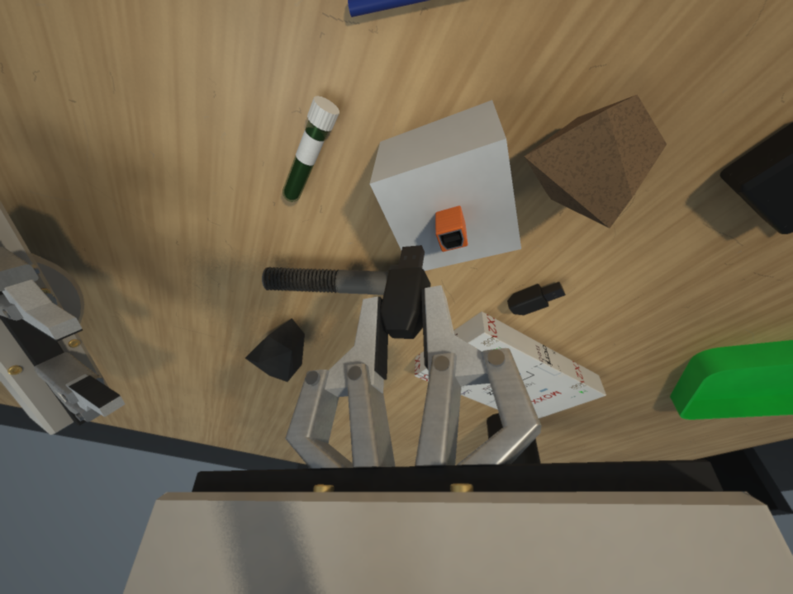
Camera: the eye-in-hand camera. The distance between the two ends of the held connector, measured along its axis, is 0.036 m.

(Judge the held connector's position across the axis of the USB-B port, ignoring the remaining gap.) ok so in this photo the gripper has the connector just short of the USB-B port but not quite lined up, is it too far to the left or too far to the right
too far to the left
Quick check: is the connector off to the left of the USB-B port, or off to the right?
It's off to the left.
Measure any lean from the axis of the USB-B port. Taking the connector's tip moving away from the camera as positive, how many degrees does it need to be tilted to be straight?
13.1°
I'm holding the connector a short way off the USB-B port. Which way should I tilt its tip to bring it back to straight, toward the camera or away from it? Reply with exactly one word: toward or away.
away
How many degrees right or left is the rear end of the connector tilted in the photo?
6.9° left.
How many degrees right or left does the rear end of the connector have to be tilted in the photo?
6.9° right.
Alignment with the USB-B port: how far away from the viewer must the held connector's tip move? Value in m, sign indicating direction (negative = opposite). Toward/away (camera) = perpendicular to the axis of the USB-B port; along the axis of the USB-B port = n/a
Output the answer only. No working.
-0.0003
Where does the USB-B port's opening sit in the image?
[452, 240]
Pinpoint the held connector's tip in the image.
[414, 251]
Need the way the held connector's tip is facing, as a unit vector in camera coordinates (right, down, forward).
[0.17, -0.87, 0.46]
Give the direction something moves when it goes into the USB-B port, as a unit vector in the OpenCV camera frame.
[0.07, -0.74, 0.67]
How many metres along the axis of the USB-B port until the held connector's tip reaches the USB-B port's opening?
0.0060 m
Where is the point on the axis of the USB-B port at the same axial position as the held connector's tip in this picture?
[452, 249]
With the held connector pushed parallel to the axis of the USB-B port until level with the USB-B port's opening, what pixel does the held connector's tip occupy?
[415, 241]
